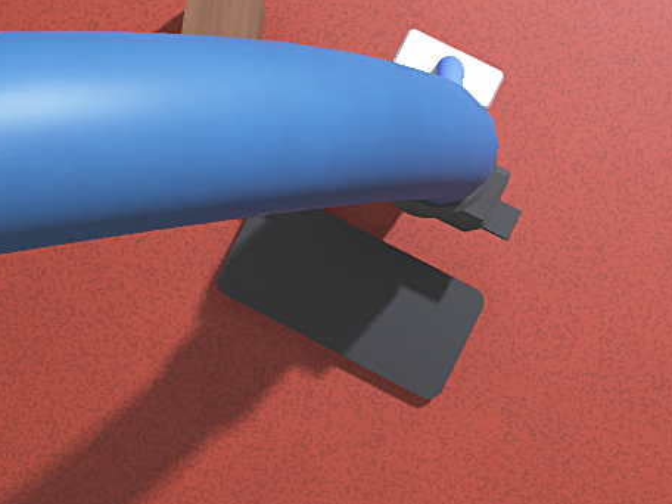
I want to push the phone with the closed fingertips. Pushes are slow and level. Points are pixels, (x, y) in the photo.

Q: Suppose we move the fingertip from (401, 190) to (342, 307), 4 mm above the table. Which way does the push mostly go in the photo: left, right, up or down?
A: down

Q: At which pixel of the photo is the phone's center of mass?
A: (350, 291)

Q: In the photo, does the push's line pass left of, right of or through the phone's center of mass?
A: Through it

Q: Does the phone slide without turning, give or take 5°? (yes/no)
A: yes
